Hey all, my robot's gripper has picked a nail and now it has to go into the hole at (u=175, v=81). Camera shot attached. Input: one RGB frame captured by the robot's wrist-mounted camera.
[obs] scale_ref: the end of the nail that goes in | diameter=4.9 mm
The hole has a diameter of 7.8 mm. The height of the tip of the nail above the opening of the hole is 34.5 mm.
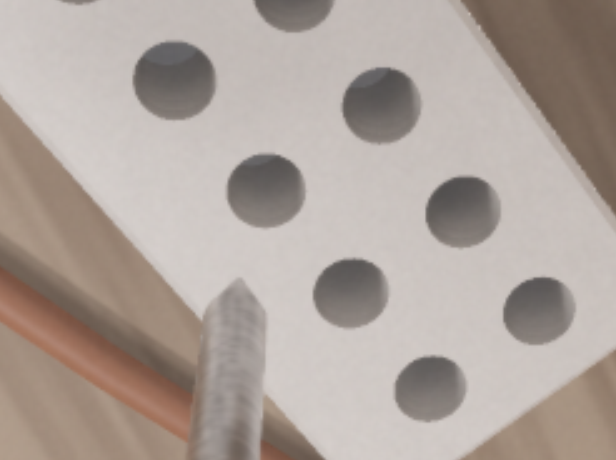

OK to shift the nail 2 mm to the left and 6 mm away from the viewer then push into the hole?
Not yet. That move goes the wrong way. Swing the nail's back end 7° to the right, pivoting on its leading end. Shift the nail 2 mm to the left and 6 mm toward the viewer. Then guide it straight in.

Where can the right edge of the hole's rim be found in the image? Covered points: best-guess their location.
(216, 74)

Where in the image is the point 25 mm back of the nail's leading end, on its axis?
(225, 433)

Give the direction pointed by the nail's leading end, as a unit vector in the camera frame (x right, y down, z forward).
[-0.10, -0.46, 0.88]

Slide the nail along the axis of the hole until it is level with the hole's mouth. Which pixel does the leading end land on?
(211, 141)

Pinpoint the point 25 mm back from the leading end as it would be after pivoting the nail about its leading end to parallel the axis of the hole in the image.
(267, 424)

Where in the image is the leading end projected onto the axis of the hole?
(196, 212)

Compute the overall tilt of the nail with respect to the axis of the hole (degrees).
7°
